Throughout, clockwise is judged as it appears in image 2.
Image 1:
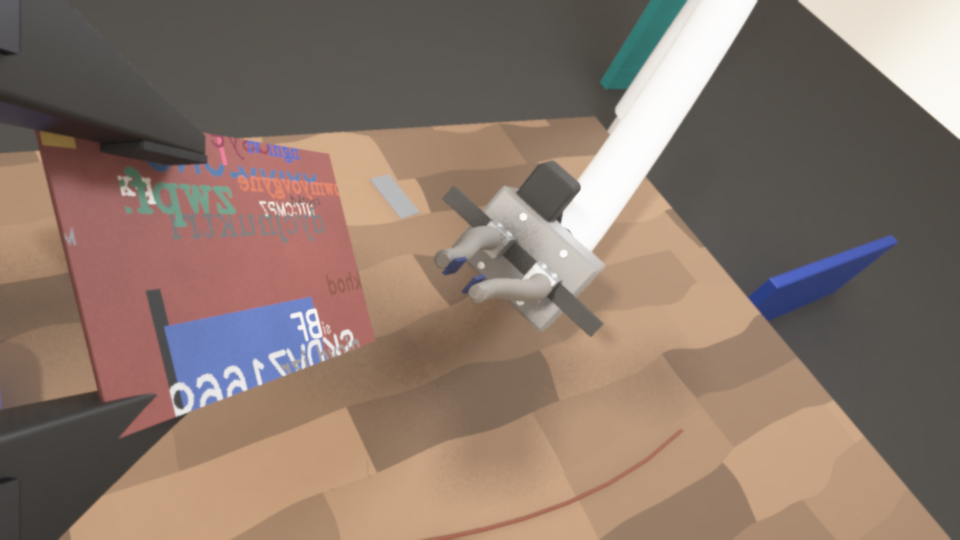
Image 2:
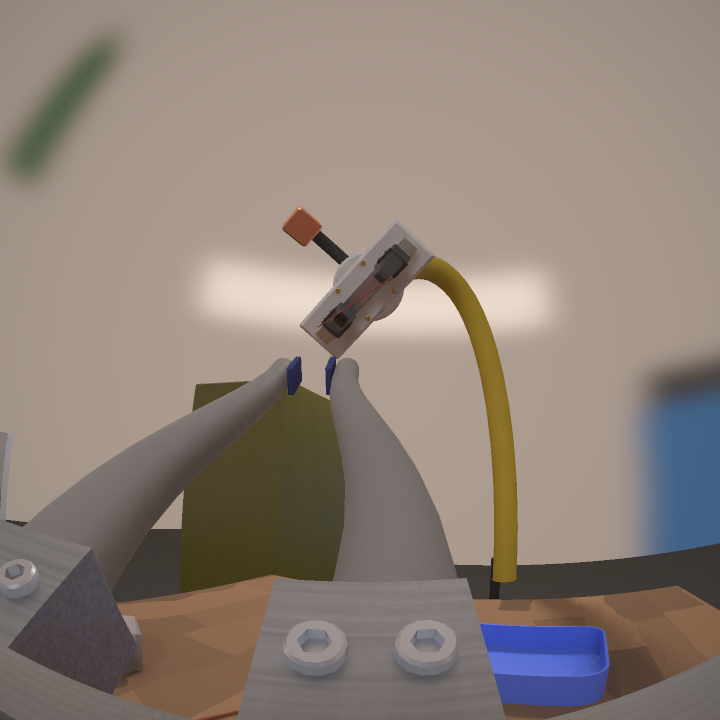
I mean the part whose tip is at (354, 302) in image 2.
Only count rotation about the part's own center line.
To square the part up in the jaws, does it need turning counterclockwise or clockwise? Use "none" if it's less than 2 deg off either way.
counterclockwise
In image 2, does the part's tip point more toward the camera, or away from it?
toward
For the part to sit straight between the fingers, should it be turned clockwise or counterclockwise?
counterclockwise
